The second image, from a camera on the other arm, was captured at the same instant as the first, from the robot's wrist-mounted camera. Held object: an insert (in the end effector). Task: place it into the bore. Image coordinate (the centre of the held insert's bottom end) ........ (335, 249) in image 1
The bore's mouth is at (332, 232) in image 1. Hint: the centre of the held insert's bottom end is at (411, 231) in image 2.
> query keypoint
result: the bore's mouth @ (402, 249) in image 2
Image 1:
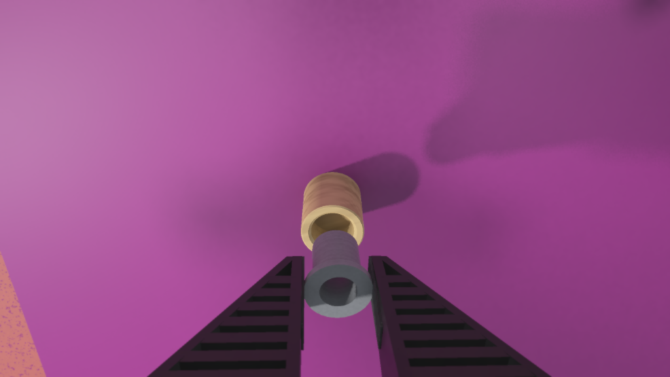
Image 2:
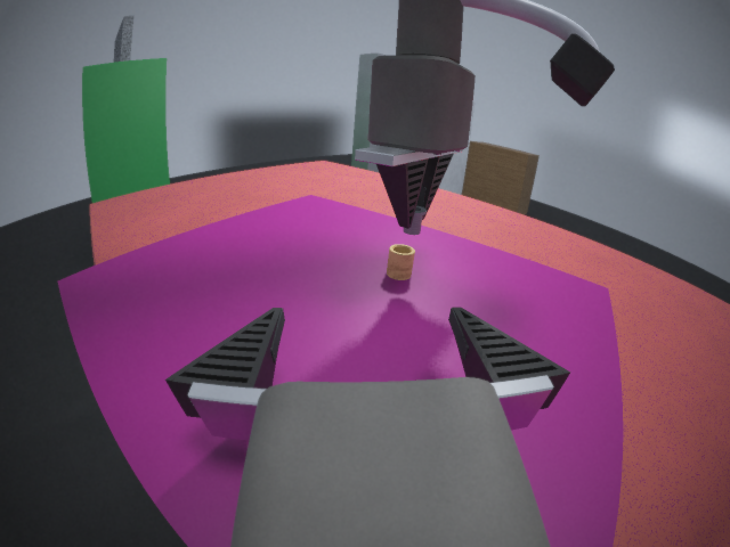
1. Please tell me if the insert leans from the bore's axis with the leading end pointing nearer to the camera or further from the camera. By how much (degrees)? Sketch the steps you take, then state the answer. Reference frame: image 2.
If it were straight, the insert would be seen about 70° from end-on
It's seen about 68° from end-on
Its tail end leans 70 - 68 = 2° nearer to the camera, so its leading end points further from the camera
=> further, 2°

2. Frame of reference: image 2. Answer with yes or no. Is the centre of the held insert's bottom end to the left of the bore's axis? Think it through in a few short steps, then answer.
Leading end at (411, 231), bore at (402, 249)
Gap along the axis ≈ 15.7 mm
Pushed straight in, it lands at (408, 251)
Its miss has a component of 6.7 px to the right
Scale that way ≈ 1.37 px/mm
Offset = 6.7 / 1.37 = 4.9 mm
=> no

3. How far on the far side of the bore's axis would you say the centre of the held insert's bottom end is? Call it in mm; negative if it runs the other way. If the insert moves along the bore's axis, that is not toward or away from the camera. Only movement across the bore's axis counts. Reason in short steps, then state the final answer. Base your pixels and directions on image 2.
Image 2: leading end at (411, 231), bore at (402, 249)
Image 1: leading end at (335, 249), bore at (332, 232)
Let g be the gap along the axis, d the offset away from image 2's camera, and s the offset to the right in image 2
s ≈ 4.9 mm
In image 2 it looks 13.3 mm out along the axis: 0.92 g + 0.4 d = 13.3
In image 1 it looks 0.7 mm across the axis (right is positive): -0.92 d - 0.39 s = 0.7
Solving: g = 15.7 mm, d = -2.8 mm
=> -2.8
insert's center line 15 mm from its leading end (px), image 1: (338, 286)
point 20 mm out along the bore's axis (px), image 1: (332, 275)
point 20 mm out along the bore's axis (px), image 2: (405, 223)
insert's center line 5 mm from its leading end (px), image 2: (412, 224)
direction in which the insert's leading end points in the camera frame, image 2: [-0.05, 0.87, 0.48]
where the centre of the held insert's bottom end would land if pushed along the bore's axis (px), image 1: (334, 217)
